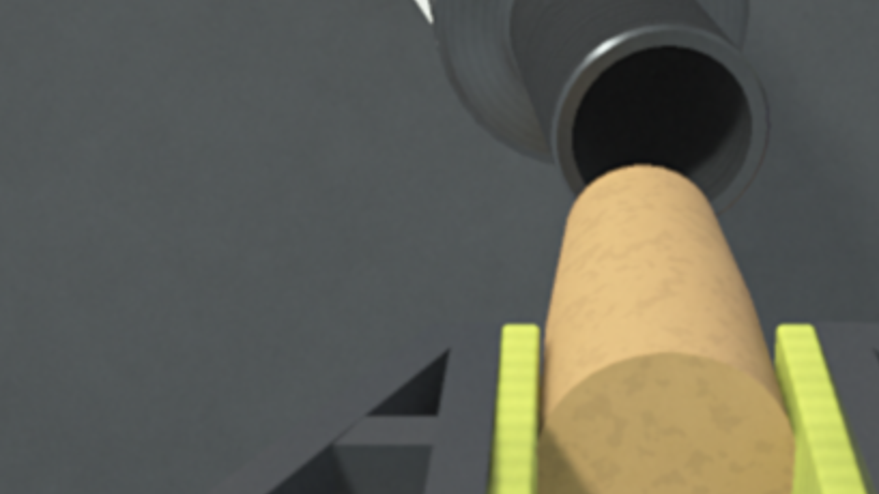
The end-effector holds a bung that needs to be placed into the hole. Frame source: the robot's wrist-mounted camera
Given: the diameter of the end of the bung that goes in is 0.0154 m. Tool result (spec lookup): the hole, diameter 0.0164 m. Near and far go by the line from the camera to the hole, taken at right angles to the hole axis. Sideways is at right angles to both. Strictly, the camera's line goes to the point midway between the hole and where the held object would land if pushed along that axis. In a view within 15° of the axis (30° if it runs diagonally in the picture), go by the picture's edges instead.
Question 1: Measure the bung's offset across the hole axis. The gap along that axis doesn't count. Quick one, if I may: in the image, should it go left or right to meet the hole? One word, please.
right

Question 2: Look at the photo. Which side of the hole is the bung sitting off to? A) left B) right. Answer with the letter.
A

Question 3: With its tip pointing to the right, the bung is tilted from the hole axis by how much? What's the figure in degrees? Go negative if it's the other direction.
+7

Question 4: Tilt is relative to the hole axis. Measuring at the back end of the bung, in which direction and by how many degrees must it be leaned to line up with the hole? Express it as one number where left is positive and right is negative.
-7°

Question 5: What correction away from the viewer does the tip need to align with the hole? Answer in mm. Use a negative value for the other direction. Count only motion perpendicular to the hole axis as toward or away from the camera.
-2.9

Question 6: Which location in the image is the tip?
(641, 237)

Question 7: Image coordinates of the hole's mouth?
(662, 135)

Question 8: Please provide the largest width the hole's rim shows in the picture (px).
185 px

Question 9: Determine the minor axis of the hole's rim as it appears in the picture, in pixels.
169 px

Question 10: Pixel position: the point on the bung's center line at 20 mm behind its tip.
(653, 348)

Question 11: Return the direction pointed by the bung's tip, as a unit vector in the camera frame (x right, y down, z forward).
[0.00, -0.44, 0.90]

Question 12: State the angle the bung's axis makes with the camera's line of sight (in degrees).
24 degrees

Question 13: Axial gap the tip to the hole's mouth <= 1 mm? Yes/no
No

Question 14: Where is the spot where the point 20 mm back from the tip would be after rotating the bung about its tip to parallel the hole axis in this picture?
(691, 345)

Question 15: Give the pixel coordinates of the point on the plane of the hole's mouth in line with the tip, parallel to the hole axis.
(619, 190)

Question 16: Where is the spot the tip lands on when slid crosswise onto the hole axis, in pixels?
(687, 177)
